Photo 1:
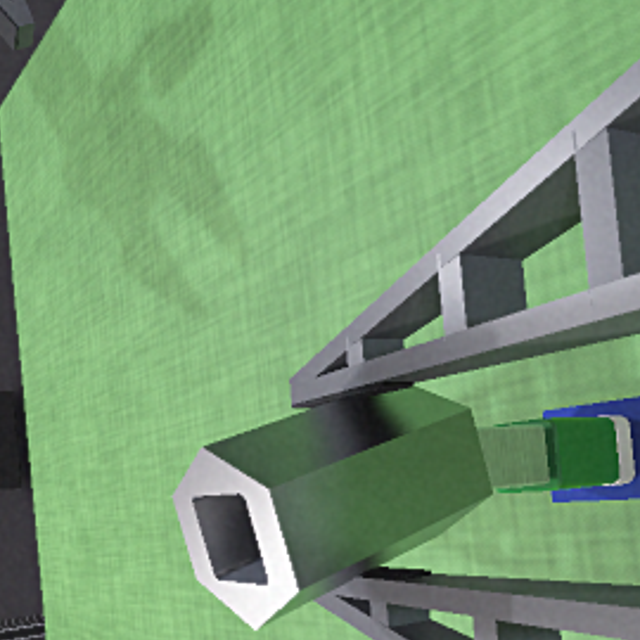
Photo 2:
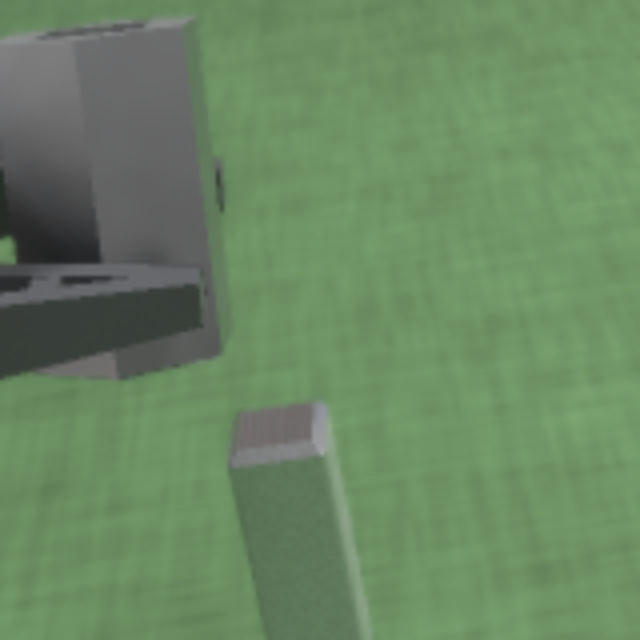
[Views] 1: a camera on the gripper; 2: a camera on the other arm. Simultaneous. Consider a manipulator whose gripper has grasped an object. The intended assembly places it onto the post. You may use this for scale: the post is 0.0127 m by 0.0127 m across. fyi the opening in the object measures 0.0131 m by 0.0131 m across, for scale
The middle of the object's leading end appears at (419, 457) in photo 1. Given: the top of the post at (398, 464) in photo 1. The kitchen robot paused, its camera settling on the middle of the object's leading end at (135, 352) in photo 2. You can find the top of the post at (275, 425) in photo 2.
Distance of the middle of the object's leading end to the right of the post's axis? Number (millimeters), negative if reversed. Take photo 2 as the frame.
-15

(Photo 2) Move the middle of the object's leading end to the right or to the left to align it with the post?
Right

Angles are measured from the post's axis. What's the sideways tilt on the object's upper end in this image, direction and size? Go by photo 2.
Right, 5°

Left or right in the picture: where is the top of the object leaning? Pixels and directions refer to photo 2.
Right

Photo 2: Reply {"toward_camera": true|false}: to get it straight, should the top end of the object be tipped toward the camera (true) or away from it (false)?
{"toward_camera": true}

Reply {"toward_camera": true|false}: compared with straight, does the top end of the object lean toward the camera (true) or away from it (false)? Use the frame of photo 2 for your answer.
{"toward_camera": false}
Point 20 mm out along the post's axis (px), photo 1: (323, 469)
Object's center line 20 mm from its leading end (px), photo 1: (333, 494)
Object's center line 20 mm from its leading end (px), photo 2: (115, 196)
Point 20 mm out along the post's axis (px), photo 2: (246, 287)
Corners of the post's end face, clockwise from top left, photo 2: (238, 410), (317, 398), (315, 441), (232, 453)
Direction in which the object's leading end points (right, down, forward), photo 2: [0.10, 0.98, 0.15]
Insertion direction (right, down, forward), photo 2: [0.15, 0.91, 0.39]
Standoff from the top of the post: 14 mm
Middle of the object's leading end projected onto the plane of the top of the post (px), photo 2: (157, 444)
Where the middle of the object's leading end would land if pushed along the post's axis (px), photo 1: (470, 454)

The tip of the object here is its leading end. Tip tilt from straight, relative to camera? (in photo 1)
2° toward the camera.

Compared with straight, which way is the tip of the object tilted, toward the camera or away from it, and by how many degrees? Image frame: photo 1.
Toward the camera, 2°

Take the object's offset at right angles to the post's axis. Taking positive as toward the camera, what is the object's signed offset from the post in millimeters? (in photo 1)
+15 mm

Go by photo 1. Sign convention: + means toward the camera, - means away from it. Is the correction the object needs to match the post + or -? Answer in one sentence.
The correction is -.
